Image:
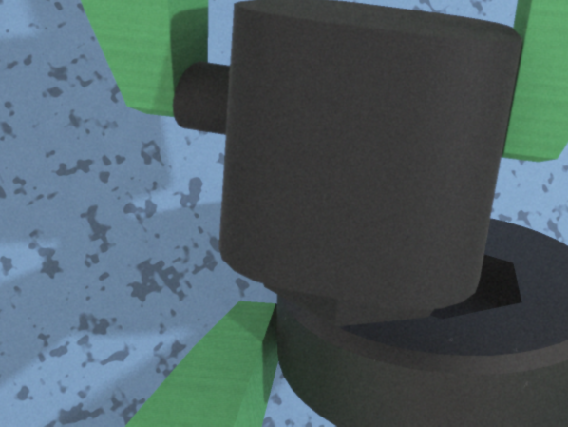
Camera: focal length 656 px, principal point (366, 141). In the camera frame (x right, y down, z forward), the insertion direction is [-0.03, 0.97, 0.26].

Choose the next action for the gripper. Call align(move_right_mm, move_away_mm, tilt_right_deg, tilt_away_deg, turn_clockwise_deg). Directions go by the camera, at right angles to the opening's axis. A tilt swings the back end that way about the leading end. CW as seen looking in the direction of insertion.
align(14.9, 17.9, -5, 0, -2)
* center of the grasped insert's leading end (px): (353, 280)
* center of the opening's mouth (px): (442, 275)
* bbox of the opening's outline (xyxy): [364, 242, 520, 317]
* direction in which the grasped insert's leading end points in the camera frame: [-0.12, 0.96, 0.26]
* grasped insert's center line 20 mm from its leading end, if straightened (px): (356, 156)
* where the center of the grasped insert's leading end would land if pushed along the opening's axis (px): (352, 321)
